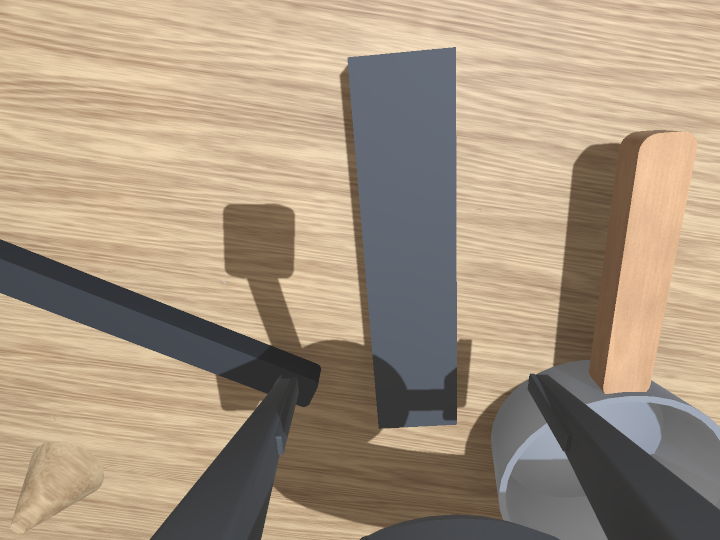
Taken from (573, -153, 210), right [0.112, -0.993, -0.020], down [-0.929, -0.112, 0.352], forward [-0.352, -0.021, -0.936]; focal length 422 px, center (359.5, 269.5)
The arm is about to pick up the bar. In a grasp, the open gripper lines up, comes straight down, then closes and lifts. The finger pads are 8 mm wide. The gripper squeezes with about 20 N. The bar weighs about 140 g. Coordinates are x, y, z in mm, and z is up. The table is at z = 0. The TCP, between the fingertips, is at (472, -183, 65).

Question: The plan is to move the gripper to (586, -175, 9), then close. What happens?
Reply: It's held firmly, and lifts cleanly.

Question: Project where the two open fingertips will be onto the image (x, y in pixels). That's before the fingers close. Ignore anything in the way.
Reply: (315, 89) and (529, 81)

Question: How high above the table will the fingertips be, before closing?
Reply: 9 mm

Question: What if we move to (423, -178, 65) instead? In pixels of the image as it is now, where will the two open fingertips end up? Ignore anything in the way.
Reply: (280, 474) and (488, 472)

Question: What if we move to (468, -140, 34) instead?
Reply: (219, 343) and (413, 340)

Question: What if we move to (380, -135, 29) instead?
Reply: (214, 473) and (378, 471)
